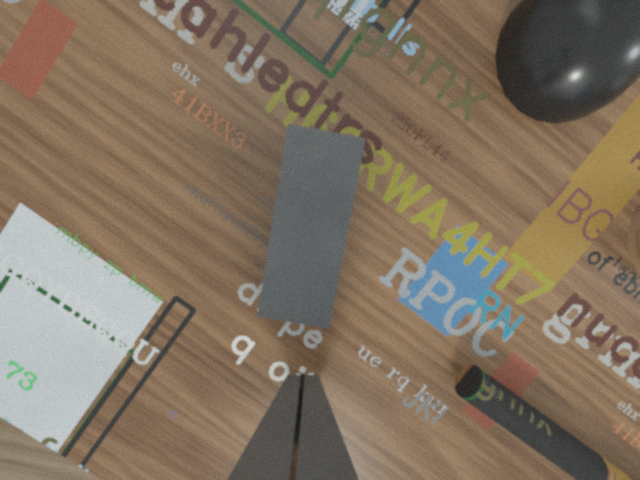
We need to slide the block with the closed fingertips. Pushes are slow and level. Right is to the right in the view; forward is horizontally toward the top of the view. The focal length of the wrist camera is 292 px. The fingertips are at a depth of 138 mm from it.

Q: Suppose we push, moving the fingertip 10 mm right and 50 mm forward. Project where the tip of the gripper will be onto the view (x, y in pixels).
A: (324, 282)

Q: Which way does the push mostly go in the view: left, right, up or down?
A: up

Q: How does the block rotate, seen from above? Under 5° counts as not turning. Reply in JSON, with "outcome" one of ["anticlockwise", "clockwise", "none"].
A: {"outcome": "anticlockwise"}
